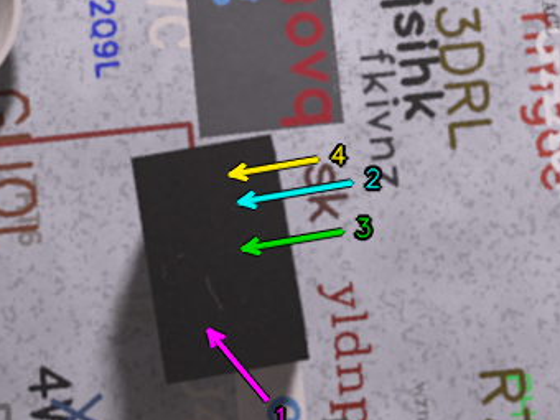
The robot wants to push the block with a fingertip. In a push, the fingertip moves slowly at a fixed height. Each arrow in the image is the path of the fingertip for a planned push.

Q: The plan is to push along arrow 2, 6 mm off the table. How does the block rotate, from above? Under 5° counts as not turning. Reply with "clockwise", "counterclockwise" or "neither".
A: counterclockwise
